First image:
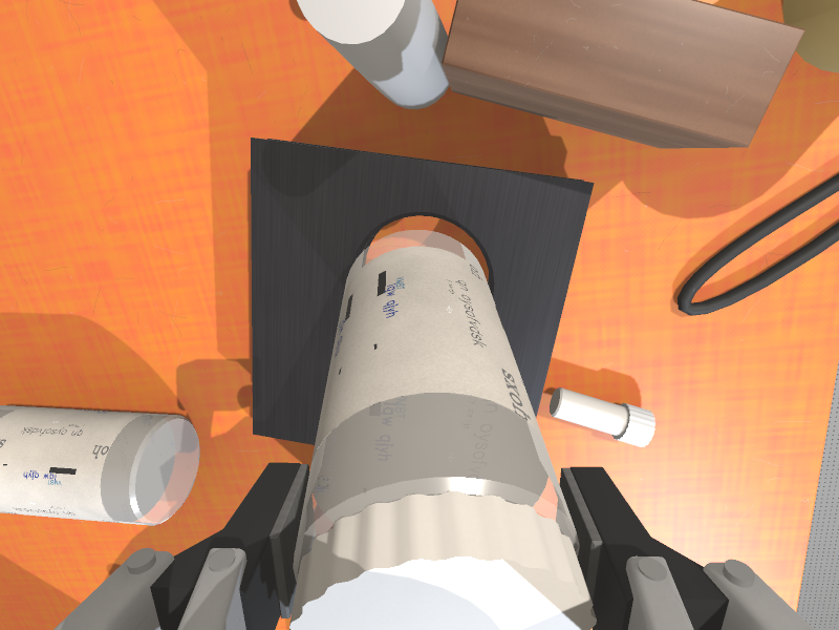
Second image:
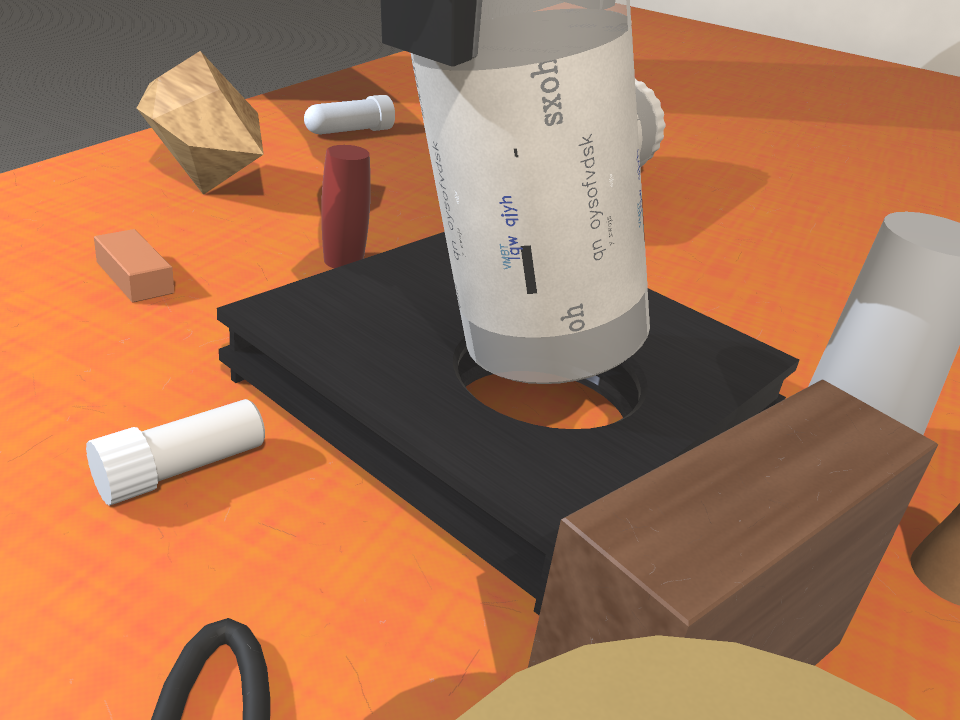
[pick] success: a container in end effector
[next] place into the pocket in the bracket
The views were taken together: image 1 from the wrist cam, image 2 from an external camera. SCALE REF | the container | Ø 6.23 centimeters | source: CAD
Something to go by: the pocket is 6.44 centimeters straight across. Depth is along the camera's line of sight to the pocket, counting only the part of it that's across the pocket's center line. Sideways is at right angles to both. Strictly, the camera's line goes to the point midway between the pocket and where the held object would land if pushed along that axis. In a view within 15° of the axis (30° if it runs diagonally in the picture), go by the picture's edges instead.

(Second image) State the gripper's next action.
Swing the container's tail end 15° to the right and 3° further from the camera, pivoting on its leading end. Then slide it straight in.
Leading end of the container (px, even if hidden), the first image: x=416, y=294
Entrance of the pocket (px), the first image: x=421, y=285
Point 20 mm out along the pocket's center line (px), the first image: x=415, y=298
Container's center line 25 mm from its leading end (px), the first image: x=418, y=325
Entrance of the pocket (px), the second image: x=550, y=369
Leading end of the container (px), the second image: x=557, y=334
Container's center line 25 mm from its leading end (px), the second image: x=549, y=269
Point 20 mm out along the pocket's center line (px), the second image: x=559, y=319
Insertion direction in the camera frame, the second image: [-0.12, 0.84, 0.53]
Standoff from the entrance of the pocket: 14 mm
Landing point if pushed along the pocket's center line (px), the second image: x=551, y=368
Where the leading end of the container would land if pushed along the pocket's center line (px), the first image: x=419, y=285
